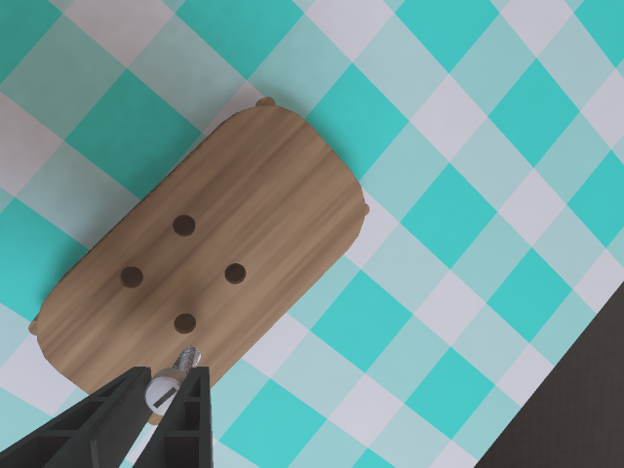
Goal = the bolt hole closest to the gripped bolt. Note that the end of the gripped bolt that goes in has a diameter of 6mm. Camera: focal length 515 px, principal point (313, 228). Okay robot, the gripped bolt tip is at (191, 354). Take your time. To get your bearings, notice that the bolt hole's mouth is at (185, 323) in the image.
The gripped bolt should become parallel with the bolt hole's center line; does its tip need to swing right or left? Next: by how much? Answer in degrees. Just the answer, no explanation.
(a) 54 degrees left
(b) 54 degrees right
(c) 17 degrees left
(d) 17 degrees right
c
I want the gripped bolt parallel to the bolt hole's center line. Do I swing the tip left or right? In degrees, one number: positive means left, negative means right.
17
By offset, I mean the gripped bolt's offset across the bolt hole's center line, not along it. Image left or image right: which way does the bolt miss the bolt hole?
Image right
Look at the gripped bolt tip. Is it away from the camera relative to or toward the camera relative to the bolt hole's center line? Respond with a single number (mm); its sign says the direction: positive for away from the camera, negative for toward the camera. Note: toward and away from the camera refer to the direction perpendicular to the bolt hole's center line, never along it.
5.9
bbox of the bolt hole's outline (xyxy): [174, 313, 196, 333]
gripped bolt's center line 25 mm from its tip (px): (167, 393)
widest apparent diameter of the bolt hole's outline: 22 px
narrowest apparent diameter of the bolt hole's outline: 20 px
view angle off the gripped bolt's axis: 28 degrees
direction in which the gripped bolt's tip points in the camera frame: [0.03, -0.18, 0.98]
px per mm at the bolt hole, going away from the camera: 2.8
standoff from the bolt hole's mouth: 12.1 mm
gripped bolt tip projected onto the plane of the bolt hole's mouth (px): (190, 339)
